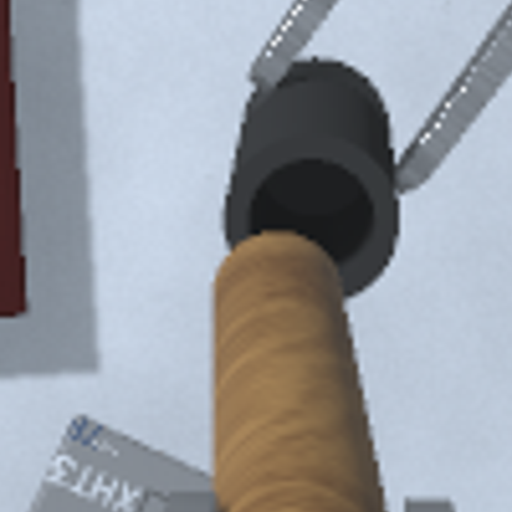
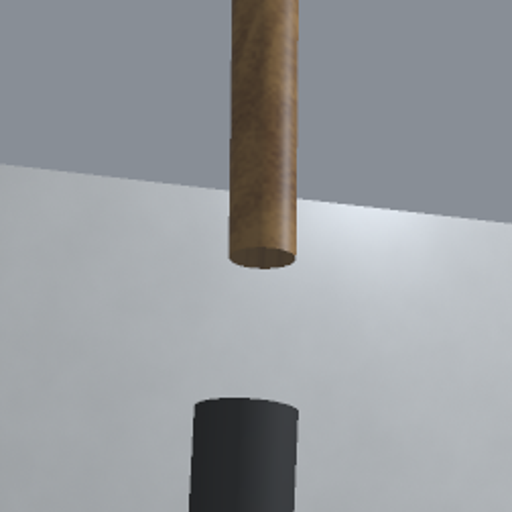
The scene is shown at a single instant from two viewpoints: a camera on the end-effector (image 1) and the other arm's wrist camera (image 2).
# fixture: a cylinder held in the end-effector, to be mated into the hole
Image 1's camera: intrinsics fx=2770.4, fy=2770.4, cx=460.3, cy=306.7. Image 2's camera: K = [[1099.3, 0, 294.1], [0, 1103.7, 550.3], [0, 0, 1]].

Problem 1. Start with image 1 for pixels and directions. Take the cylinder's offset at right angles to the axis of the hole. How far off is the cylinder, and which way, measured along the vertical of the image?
1 mm toward the bottom
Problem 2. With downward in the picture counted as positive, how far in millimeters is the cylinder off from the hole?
+1 mm
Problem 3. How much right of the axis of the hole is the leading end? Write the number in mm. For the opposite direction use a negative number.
-3
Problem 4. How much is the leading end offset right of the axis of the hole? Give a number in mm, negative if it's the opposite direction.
-3
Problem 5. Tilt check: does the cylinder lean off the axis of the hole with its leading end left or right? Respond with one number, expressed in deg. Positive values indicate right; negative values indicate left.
-3
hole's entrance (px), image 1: (311, 221)
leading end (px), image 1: (277, 295)
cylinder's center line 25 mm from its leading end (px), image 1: (285, 375)
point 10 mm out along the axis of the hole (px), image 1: (310, 245)
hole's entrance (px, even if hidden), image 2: (246, 409)
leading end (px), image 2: (262, 258)
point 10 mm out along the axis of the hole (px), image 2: (249, 343)
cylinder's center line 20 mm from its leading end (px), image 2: (263, 130)
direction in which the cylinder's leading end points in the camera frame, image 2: [-0.01, 1.00, -0.06]
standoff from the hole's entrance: 24 mm
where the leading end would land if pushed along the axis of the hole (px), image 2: (254, 413)
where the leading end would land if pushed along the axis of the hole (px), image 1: (283, 234)
